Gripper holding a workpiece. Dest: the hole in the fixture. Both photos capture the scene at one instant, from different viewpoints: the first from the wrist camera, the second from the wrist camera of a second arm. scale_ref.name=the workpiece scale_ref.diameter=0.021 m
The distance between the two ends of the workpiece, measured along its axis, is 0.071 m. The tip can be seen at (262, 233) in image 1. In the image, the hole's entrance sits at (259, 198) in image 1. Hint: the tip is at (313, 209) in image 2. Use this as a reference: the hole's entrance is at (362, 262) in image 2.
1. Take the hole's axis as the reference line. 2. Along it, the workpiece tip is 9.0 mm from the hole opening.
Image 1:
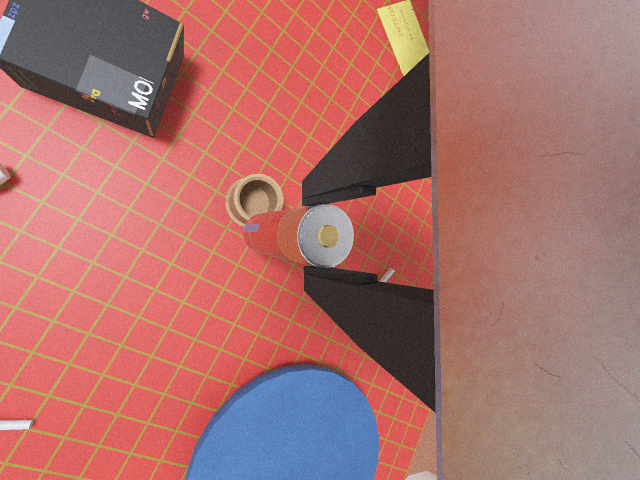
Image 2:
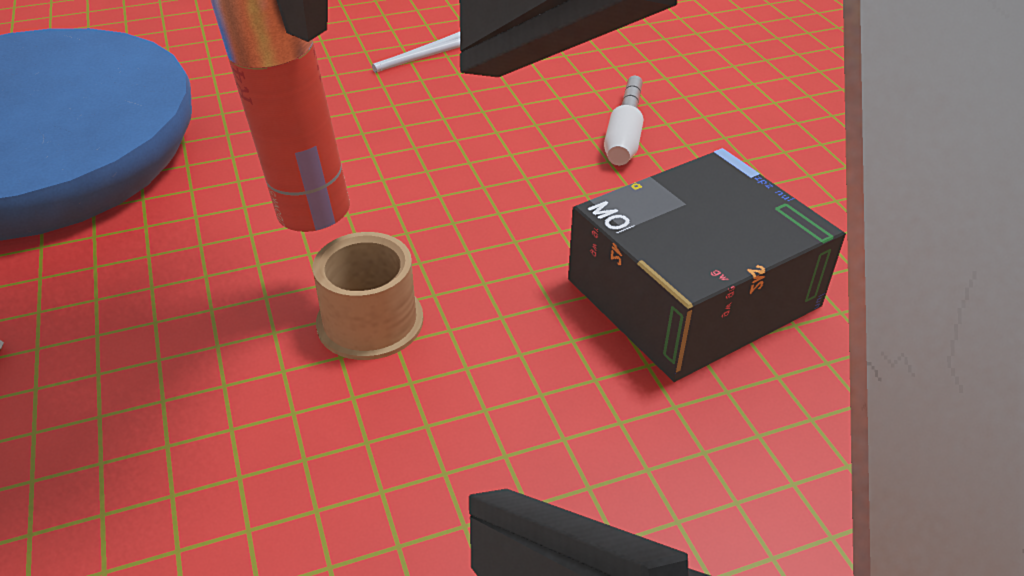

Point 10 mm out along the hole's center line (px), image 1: (263, 196)
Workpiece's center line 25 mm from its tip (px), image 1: (279, 234)
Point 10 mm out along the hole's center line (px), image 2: (358, 234)
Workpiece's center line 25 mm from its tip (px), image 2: (293, 135)
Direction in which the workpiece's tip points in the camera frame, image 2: [0.06, 0.72, 0.69]
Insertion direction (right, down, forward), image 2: [-0.01, 0.74, 0.67]
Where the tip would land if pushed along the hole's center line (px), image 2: (317, 233)
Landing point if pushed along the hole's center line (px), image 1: (259, 233)
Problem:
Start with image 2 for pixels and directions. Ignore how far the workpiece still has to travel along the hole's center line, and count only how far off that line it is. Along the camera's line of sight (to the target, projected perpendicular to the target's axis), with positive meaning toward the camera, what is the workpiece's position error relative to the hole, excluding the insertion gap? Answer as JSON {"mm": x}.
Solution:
{"mm": -15.9}
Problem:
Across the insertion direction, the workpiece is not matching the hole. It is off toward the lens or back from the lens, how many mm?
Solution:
Back from the lens, 15.9 mm.
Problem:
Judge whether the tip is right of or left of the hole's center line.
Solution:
Left
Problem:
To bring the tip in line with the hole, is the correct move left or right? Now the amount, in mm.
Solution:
11.1 mm right
